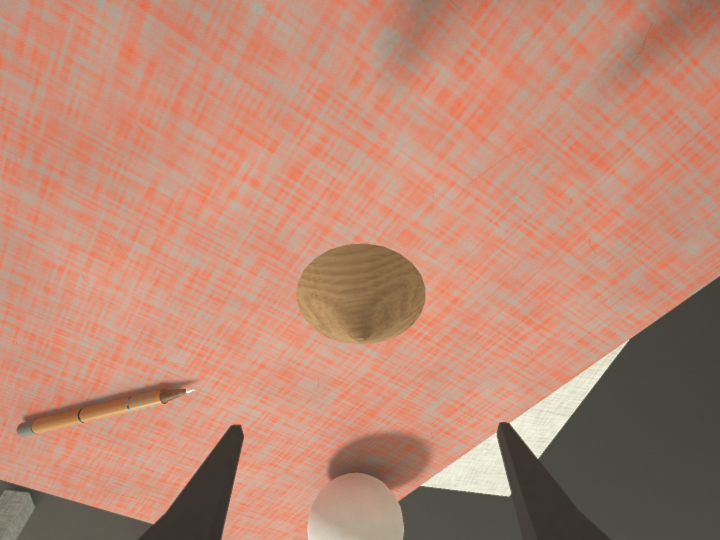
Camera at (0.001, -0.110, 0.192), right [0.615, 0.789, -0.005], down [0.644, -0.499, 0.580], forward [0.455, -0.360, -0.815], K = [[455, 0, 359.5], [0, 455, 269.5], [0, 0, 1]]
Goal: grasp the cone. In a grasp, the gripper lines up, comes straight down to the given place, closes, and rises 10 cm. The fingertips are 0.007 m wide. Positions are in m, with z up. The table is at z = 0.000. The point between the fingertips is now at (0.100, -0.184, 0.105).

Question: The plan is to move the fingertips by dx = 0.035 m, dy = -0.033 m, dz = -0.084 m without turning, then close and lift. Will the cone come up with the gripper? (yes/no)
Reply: no

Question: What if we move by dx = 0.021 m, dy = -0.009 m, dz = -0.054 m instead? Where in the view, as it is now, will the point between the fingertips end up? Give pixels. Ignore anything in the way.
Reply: (380, 352)

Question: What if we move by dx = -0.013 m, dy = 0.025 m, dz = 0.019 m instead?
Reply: (418, 434)

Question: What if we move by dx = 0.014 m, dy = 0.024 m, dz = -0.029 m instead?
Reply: (444, 352)

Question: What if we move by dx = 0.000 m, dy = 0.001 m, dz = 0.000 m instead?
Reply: (371, 427)

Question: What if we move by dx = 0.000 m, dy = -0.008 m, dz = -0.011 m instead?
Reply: (349, 409)

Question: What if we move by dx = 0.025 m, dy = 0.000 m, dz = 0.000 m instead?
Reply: (413, 464)

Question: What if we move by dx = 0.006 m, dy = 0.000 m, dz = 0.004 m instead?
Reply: (380, 447)

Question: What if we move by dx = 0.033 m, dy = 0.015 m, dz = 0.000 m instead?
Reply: (464, 460)
